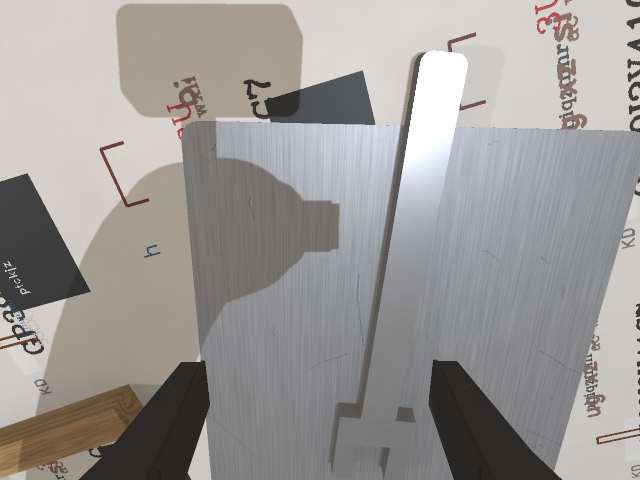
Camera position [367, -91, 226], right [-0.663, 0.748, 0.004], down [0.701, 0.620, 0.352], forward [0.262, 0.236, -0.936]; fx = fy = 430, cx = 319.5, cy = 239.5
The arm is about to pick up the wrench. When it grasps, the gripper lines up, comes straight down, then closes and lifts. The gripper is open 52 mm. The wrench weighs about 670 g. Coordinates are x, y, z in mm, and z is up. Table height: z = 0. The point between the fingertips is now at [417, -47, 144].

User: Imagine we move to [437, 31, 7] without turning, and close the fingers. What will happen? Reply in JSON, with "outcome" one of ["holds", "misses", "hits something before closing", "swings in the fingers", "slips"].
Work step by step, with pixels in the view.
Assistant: Open fingertips: [350, 320] and [439, 320]
Their height above the table: 7 mm
Way in: clear.
The fingers overlap it by 6 mm from their tips.
Width at the pads: 22 mm
Once gripped, the pads press on it about 5° from head-on.
Weight: about 670 g
Center of mass: [393, 319], 1 mm horizontally from the middle of where it's gripped
The pads can hold that.
Answer: {"outcome": "holds"}
